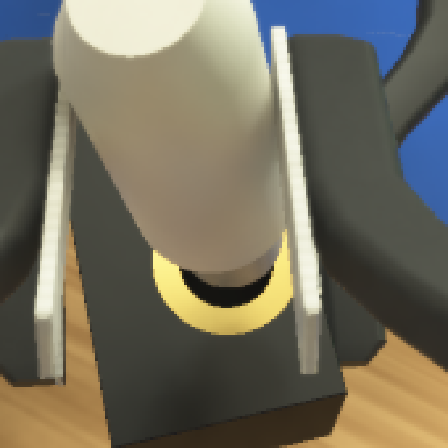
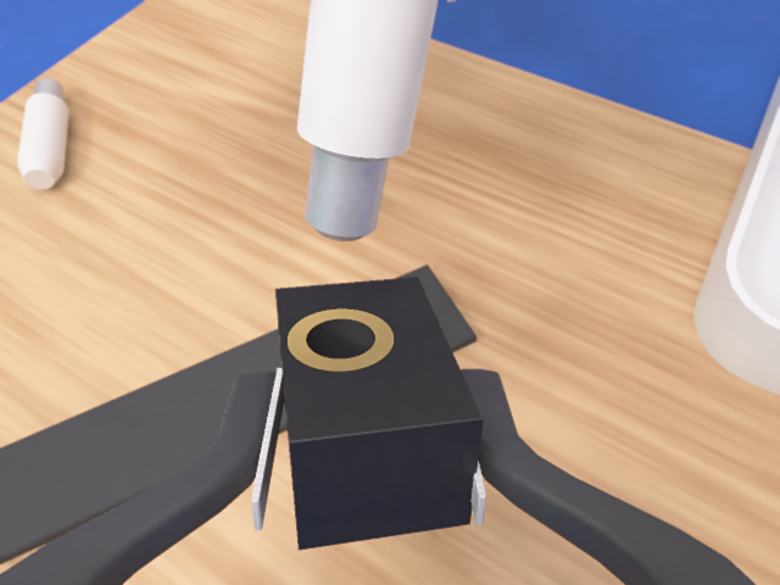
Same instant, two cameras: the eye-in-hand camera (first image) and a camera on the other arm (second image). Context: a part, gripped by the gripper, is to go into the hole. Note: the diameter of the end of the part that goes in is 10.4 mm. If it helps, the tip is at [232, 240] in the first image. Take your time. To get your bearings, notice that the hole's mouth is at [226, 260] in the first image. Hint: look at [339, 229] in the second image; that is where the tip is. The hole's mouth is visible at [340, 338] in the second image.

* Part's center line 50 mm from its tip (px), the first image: [144, 13]
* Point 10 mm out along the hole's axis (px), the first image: [229, 229]
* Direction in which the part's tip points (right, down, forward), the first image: [0.14, 0.53, 0.83]
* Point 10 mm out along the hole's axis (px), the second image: [339, 282]
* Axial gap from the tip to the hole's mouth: 16.8 mm
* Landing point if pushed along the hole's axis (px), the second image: [341, 325]
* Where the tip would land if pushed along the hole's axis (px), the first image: [228, 290]
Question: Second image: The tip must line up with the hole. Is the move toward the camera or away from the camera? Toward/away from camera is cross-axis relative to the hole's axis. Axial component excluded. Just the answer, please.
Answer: Toward
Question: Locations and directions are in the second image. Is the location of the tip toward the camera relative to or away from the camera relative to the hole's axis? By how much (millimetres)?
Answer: Away, 3.4 mm
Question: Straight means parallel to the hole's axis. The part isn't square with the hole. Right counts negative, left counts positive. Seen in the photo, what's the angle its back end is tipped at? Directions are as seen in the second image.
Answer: -9°
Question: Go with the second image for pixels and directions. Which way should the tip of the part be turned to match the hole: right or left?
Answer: Right
